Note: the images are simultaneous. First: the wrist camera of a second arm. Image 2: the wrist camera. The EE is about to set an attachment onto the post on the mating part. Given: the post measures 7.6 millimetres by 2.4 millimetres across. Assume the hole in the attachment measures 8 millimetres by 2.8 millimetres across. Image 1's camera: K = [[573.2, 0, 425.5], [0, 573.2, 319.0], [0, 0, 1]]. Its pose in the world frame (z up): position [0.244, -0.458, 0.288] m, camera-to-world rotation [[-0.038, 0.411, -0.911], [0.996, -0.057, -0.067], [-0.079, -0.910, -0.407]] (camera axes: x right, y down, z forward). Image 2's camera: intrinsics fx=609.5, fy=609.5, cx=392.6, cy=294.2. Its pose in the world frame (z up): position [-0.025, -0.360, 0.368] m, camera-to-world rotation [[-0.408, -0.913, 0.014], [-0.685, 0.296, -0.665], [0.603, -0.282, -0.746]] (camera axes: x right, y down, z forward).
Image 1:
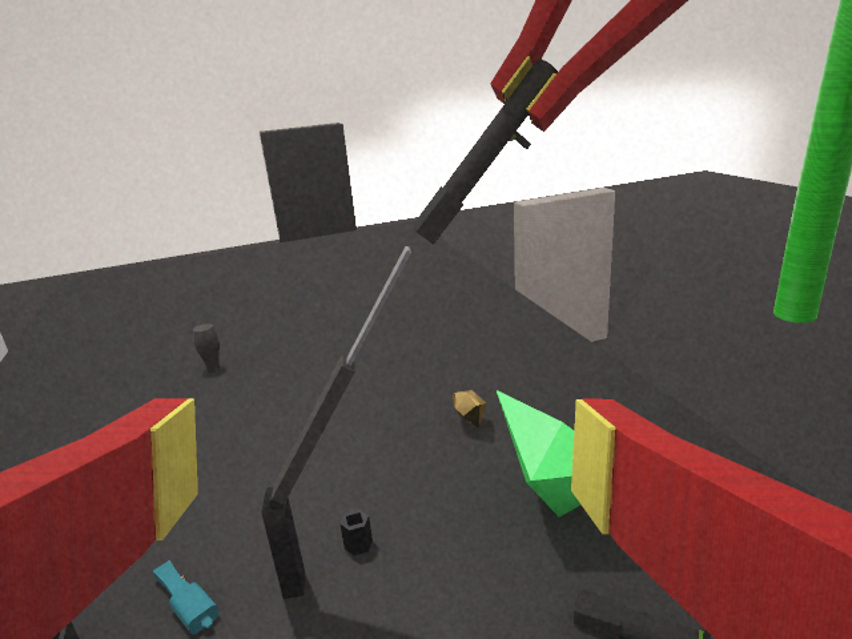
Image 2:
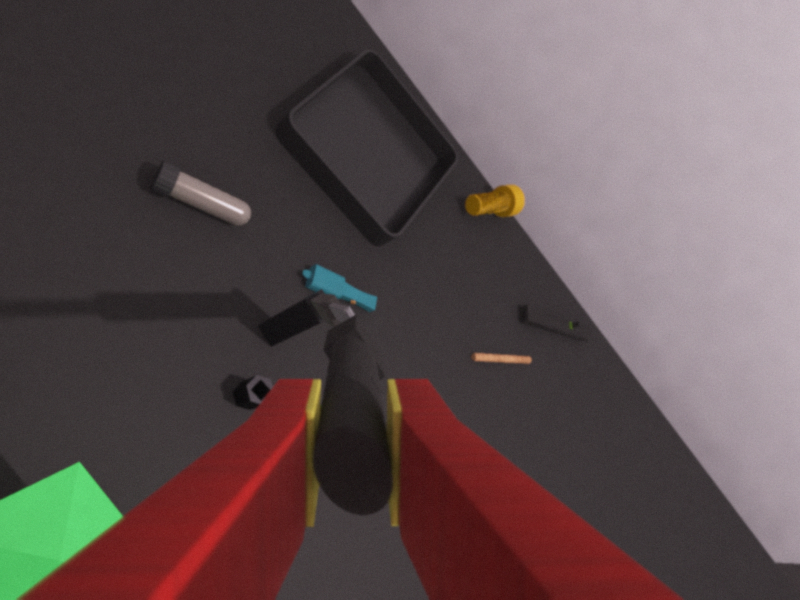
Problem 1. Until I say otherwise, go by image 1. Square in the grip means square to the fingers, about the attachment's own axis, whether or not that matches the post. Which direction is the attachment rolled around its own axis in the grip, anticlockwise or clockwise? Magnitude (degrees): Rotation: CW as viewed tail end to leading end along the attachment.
anticlockwise, 31°

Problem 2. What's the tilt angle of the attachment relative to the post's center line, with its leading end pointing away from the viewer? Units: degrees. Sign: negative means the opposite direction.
-5

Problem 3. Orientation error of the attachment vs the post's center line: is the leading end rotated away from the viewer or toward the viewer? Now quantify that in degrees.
toward, 5°

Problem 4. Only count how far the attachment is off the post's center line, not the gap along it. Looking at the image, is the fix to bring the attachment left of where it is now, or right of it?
The fix is to bring it left.

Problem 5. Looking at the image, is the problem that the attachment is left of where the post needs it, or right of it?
It's right of it.

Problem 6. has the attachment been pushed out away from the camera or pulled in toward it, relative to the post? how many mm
pushed out away from the camera, 7.6 mm

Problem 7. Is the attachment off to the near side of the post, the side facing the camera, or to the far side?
far

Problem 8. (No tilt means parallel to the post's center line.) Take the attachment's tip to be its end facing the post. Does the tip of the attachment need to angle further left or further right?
Further right

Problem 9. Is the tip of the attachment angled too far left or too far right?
Too far left
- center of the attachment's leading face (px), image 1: [422, 235]
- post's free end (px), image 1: [408, 248]
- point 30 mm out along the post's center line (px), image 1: [438, 193]
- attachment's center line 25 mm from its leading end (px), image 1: [453, 193]
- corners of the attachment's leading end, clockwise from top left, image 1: [411, 225], [428, 237], [433, 245], [415, 232]
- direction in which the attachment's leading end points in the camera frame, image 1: [-0.60, 0.77, 0.19]
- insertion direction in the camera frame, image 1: [-0.47, 0.83, 0.29]
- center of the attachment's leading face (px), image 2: [354, 344]
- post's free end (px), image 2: [352, 317]
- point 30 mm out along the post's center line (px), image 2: [364, 322]
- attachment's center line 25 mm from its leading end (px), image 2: [354, 363]
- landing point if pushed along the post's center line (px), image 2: [351, 342]
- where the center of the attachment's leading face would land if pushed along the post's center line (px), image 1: [415, 248]
